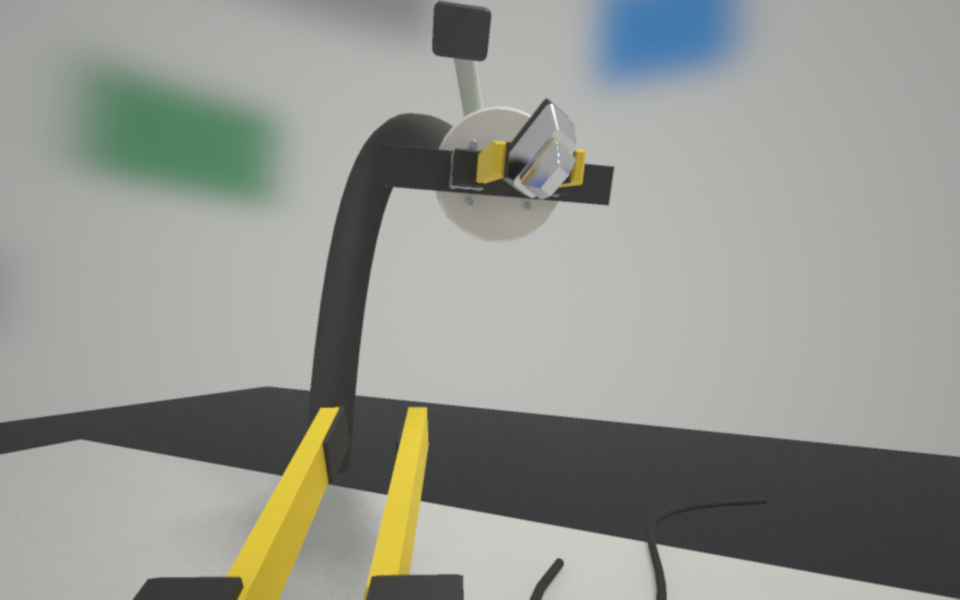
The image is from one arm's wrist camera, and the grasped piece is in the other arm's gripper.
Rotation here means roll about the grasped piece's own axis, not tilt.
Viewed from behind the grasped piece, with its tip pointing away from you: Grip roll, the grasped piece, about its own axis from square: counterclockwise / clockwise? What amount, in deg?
counterclockwise, 31.0°

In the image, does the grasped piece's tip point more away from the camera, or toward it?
toward

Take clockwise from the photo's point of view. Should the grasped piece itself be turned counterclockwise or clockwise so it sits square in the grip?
counterclockwise
